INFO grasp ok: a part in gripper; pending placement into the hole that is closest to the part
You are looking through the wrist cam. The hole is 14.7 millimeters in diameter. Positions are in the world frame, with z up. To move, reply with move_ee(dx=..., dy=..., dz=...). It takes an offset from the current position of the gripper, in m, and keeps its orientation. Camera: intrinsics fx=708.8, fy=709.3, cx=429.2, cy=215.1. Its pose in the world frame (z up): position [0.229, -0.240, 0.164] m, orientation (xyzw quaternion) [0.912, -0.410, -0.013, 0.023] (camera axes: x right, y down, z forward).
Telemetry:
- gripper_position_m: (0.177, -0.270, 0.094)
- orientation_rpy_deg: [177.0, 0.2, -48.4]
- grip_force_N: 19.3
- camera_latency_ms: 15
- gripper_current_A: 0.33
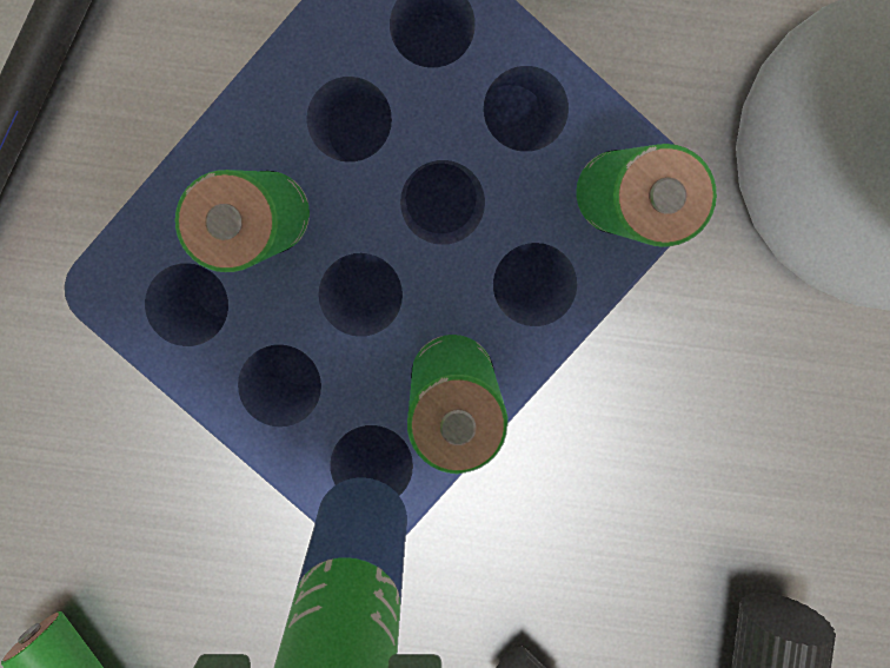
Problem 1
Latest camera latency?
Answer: 15 ms
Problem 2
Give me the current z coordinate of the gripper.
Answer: 0.094 m
